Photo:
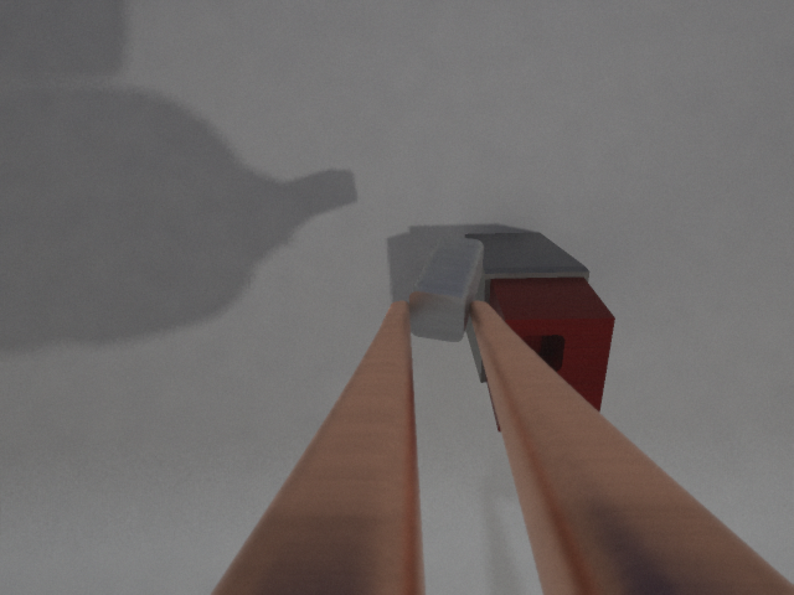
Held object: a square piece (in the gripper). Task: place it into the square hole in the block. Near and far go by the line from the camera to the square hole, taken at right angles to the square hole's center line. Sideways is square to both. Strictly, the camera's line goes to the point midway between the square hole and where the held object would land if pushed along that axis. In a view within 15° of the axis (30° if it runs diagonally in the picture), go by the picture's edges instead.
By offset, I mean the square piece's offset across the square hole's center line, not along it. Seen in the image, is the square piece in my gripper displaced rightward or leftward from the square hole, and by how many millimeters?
Leftward, 13.4 mm
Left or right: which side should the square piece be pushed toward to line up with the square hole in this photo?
right
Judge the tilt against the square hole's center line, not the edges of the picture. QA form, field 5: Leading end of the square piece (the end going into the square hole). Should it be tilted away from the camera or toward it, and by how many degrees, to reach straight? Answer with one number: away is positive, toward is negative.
1.9°
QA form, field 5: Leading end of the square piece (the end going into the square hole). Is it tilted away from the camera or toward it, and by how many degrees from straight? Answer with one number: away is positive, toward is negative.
-1.9°
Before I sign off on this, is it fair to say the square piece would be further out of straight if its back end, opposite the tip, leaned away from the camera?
Yes
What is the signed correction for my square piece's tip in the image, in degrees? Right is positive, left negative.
-17.0°
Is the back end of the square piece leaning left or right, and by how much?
Left, 17.0°
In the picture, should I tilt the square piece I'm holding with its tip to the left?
Yes
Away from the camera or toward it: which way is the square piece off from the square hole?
toward
